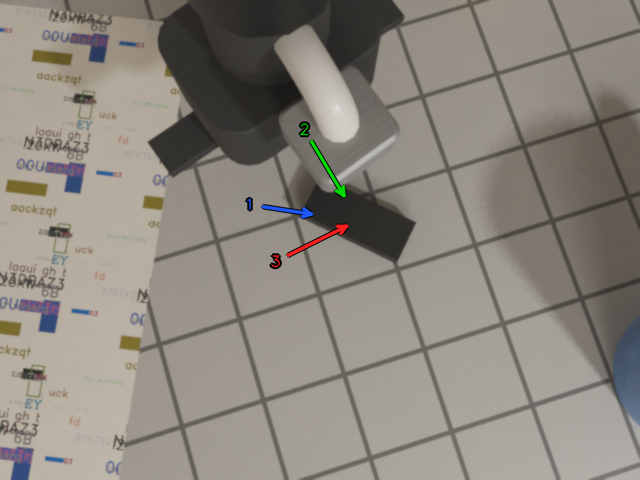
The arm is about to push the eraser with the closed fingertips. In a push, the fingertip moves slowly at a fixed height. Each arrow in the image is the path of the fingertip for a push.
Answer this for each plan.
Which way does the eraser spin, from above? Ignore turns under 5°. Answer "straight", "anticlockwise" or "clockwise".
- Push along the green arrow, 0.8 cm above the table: anticlockwise
